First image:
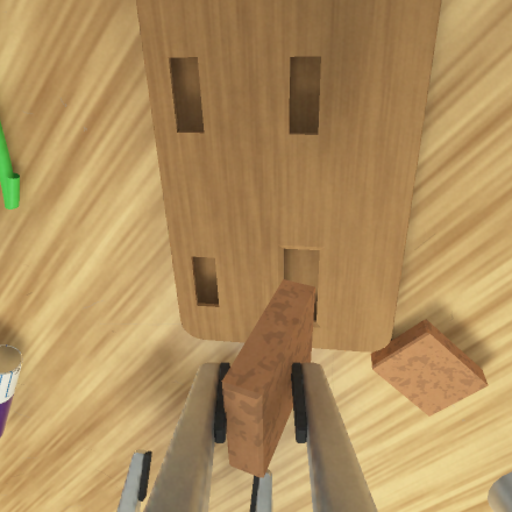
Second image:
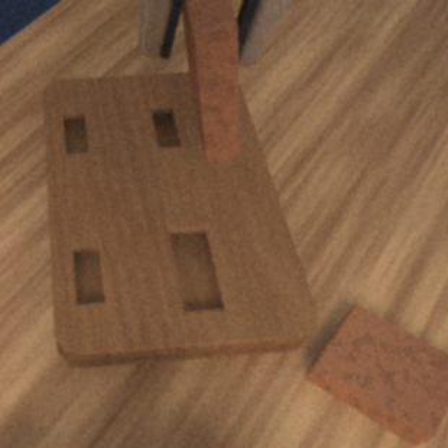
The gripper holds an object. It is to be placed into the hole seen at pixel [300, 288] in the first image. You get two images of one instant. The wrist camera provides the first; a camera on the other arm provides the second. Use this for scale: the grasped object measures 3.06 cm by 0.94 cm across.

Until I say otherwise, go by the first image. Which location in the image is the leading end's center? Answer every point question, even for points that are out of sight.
(298, 322)

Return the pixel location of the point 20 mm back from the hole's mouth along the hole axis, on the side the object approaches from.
(297, 320)

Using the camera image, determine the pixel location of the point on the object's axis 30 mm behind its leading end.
(259, 401)

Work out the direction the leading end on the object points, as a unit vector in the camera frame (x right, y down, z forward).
[0.38, -0.50, 0.78]

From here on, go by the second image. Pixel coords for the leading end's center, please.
(214, 124)

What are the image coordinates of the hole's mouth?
(196, 267)

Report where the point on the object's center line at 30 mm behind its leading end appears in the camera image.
(207, 27)

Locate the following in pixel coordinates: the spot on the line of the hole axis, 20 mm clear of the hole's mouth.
(206, 228)

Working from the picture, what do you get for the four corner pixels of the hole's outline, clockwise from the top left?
(169, 231), (206, 228), (224, 306), (185, 309)

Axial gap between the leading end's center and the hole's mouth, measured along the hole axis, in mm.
43.7 mm

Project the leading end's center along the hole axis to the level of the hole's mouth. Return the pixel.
(191, 225)

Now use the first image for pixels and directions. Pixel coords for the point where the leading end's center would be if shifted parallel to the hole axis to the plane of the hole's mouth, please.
(306, 246)

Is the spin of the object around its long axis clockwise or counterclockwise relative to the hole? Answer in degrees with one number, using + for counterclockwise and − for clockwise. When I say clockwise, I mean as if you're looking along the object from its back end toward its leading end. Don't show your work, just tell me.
-1.3

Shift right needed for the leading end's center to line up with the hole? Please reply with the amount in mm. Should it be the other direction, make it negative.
-0.5

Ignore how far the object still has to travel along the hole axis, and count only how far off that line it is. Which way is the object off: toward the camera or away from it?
Toward the camera, 19.5 mm.

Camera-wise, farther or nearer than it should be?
Nearer

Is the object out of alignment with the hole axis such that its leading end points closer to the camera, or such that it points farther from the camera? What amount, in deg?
closer, 3.8°

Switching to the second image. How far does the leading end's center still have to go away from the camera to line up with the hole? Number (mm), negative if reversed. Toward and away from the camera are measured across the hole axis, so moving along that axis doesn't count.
-18.9

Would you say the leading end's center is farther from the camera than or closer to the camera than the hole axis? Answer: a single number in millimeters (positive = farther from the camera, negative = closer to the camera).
+18.9

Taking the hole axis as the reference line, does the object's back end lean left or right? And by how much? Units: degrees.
left, 12.9°
